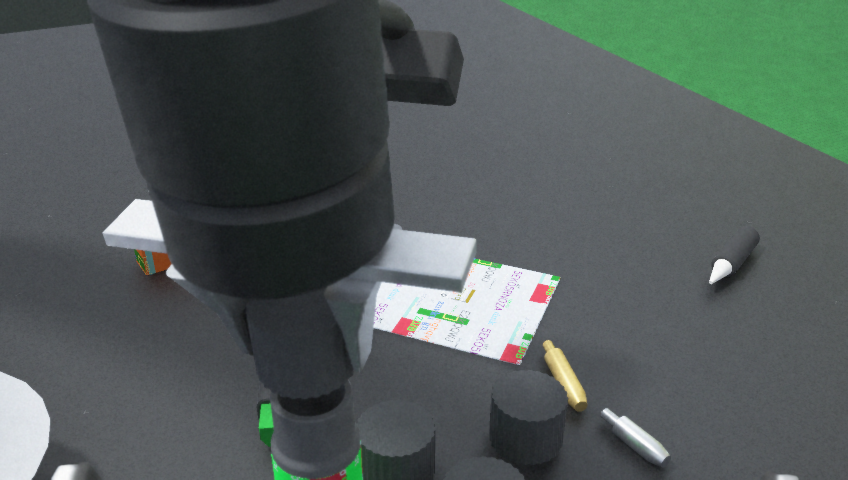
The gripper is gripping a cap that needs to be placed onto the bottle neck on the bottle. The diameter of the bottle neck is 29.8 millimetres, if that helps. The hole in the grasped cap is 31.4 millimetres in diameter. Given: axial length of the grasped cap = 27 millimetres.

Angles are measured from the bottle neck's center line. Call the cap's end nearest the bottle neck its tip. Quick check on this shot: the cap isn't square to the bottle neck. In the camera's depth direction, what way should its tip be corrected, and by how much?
Toward the camera, 3.1°
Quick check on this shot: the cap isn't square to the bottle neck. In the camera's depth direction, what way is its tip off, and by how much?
Away from the camera, 3.1°
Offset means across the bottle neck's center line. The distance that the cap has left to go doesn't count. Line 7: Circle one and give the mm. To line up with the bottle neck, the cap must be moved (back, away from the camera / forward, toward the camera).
Forward, toward the camera, 0.9 mm
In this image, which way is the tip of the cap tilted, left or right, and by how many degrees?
Right, 1.6 degrees
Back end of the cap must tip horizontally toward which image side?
Right
